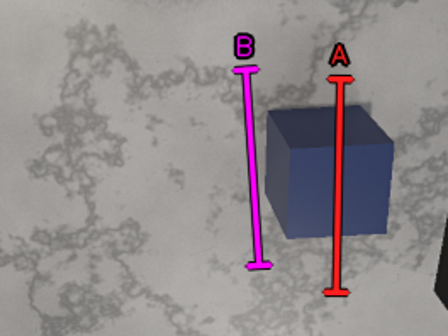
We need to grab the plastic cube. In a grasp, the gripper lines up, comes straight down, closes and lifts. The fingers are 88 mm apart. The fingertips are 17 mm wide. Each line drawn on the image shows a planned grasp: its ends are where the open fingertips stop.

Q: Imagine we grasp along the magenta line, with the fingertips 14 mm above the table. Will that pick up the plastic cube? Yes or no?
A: No
